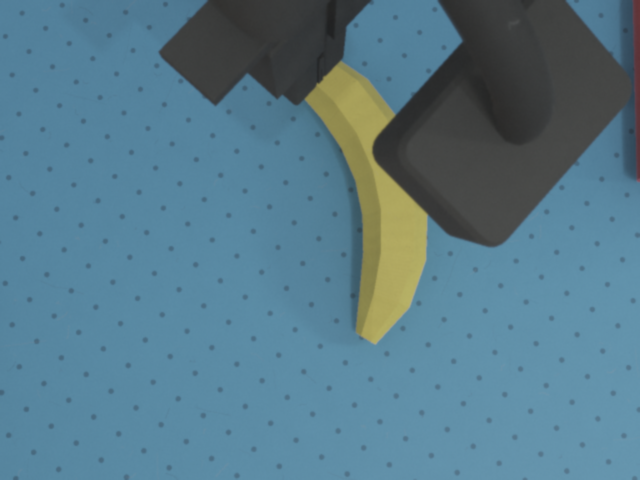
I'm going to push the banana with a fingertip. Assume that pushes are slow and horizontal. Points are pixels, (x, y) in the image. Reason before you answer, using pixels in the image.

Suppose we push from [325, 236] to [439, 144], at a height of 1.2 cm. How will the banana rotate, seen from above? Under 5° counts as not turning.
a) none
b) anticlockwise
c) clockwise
Center of mass: [370, 176]
Looking along the push, its line passes 0.8 cm right of the center of mass.
Pushing on the right turns it counterclockwise.
Answer: b
